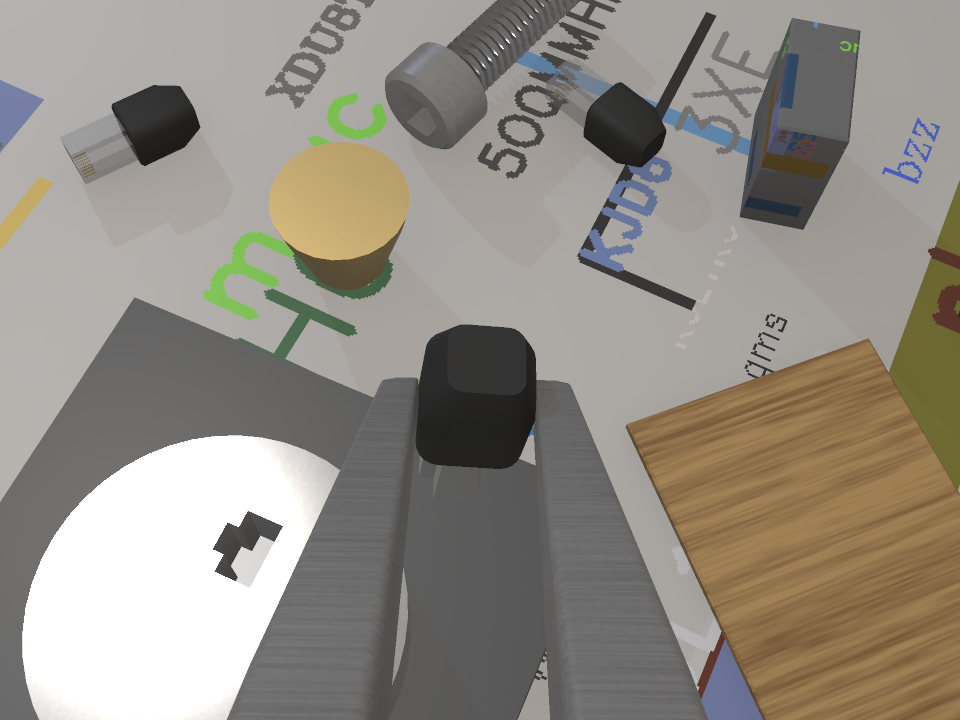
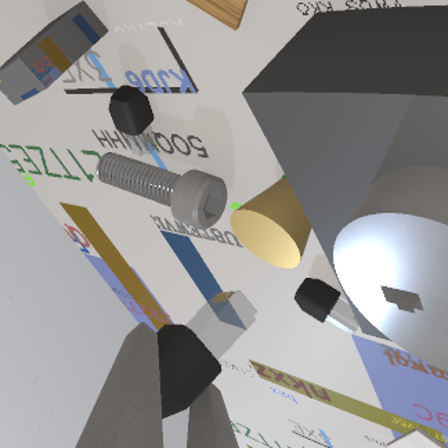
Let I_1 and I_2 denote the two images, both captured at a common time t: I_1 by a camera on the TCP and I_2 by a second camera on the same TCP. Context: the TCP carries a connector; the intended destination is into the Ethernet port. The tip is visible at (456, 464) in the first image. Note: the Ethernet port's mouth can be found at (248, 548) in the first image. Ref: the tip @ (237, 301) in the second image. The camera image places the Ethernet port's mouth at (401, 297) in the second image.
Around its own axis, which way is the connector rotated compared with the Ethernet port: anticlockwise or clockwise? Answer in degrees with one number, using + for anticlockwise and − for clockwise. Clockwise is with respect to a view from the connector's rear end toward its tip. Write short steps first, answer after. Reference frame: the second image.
Across its tip, its midline runs from (225, 287) to (248, 315)
Matched to the Ethernet port, that would run from (230, 288) to (244, 314)
So it's rolled about 23° anticlockwise
Answer: 23
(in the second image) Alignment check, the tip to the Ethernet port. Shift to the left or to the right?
right
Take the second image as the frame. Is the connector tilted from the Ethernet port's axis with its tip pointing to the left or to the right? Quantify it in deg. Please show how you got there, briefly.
Tip at (237, 301)
20 mm back along its center line: (178, 361)
If it were straight, that would be at (187, 368)
The difference has a component of 10.7 px to the left
At about 4.48 px/mm, that's 10.7 / 4.48 = 2.4 mm
Its rear end leans asin(2.4 / 20) = 7° that way, so its tip points to the right
Answer: right, 7°
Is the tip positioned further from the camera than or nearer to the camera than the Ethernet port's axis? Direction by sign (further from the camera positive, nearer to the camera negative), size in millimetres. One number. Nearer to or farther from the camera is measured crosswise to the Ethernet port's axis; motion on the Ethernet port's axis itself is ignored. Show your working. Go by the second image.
The second image: tip at (237, 301), Ethernet port at (401, 297)
The first image: tip at (456, 464), Ethernet port at (248, 548)
Let g be the gap along the axis, d the offset away from the second image's camera, and s the offset to the right in the second image
s ≈ -33.2 mm
In the second image it looks 20.3 mm out along the axis: 0.86 g + 0.5 d + 0.05 s = 20.3
In the first image it looks -4.3 mm out along the axis: 0.32 g + 0.94 d + 0.08 s = -4.3
Solving: g = 33.1 mm, d = -13.0 mm
Answer: -13.0
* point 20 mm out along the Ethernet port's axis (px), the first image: (228, 512)
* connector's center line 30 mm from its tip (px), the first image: (483, 370)
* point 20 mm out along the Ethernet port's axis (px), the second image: (366, 356)
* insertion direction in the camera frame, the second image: [0.58, -0.76, 0.28]
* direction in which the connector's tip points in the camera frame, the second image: [0.67, -0.69, 0.27]
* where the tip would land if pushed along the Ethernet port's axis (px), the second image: (309, 203)
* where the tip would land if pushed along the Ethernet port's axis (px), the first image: (454, 530)
